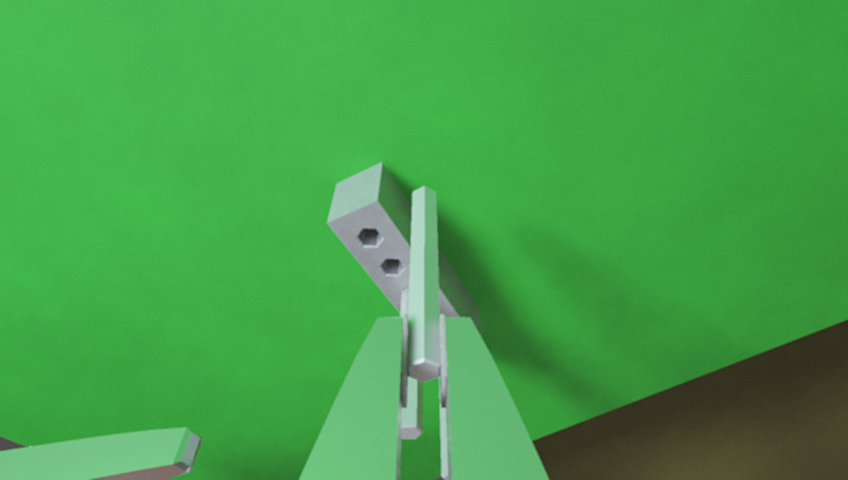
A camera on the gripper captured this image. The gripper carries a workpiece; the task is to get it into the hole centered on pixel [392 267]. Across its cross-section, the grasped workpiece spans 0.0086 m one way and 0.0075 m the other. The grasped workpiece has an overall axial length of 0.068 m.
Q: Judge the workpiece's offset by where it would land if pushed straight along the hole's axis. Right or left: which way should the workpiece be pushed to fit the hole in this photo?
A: It should be pushed to the left.
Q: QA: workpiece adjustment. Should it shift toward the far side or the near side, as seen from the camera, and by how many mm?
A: Far side, 34.1 mm
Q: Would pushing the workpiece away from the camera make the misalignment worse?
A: No
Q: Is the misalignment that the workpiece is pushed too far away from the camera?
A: No
